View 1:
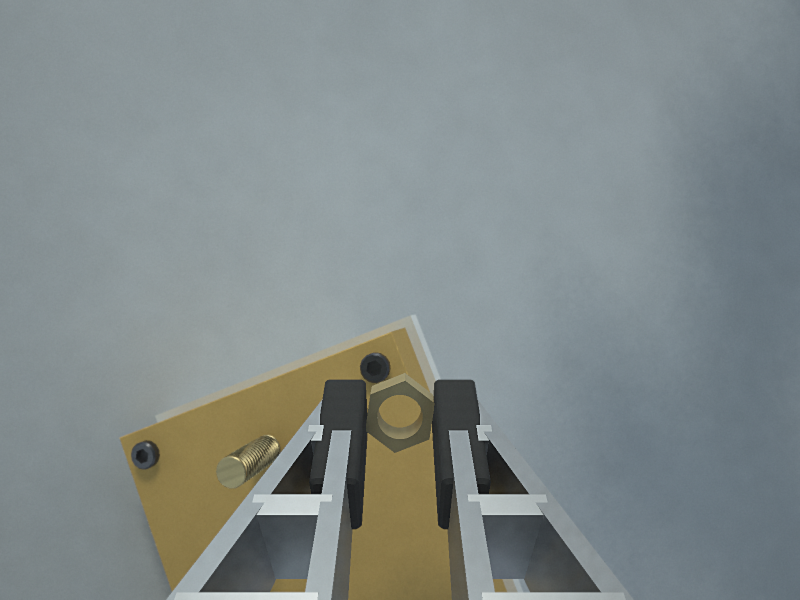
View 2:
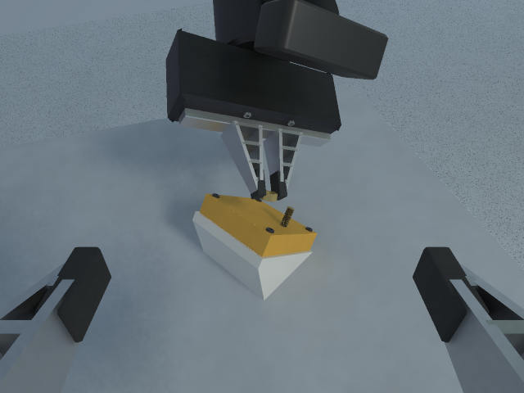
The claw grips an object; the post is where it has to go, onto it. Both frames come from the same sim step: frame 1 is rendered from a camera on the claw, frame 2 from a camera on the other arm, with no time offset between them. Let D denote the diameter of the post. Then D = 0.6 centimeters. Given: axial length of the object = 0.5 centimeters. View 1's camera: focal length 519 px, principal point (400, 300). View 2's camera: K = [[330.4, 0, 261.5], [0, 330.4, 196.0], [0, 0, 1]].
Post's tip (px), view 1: (230, 472)
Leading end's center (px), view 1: (399, 406)
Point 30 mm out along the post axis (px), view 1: (106, 553)
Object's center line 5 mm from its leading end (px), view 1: (399, 416)
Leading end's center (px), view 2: (268, 199)
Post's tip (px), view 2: (291, 207)
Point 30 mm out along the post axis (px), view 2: (306, 170)
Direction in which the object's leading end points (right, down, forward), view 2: [-0.17, 0.96, 0.21]
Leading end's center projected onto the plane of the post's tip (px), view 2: (265, 206)
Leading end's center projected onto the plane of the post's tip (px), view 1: (405, 400)
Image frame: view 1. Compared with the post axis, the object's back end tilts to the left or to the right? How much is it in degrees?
10.4° right
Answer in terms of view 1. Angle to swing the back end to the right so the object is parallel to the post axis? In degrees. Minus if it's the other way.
-10.4
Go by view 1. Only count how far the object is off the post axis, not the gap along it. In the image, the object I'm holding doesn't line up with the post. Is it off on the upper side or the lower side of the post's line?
upper
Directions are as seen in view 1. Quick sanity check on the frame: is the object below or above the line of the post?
Above
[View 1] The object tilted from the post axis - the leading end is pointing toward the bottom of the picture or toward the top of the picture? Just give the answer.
Up
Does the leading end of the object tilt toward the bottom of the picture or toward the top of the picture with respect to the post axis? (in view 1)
Up
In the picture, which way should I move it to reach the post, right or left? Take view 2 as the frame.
right
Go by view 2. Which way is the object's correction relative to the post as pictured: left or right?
Right
